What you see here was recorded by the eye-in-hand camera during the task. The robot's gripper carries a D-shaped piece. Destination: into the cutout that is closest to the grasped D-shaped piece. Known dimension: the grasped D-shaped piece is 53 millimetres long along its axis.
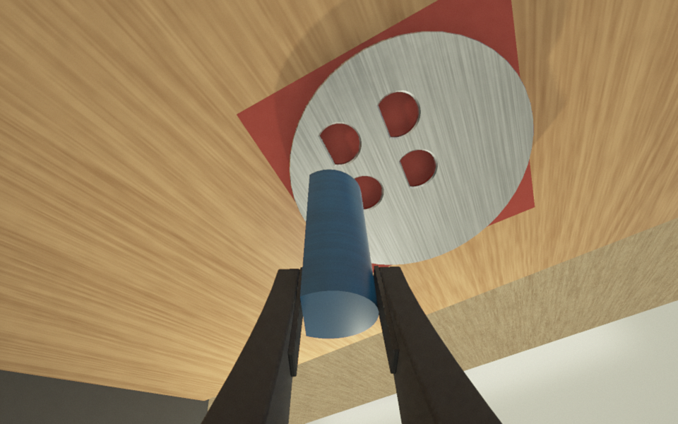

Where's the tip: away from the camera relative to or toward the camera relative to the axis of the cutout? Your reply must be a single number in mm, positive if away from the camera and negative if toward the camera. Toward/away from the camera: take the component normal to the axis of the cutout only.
-7.0
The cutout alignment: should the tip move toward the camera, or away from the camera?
Away
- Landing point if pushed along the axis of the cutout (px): [323, 137]
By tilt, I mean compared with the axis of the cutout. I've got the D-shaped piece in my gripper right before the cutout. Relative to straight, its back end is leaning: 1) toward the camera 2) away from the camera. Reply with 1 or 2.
2
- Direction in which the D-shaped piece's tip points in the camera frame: [-0.03, -0.67, 0.74]
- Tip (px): [329, 196]
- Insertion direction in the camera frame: [-0.07, -0.53, 0.84]
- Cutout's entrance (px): [339, 145]
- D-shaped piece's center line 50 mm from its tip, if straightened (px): [338, 287]
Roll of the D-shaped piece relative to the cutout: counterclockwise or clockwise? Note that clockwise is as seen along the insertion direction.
Clockwise
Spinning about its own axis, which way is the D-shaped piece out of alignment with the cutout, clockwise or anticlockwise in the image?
It's out clockwise.
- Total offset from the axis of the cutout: 11.6 mm
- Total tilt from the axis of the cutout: 10°
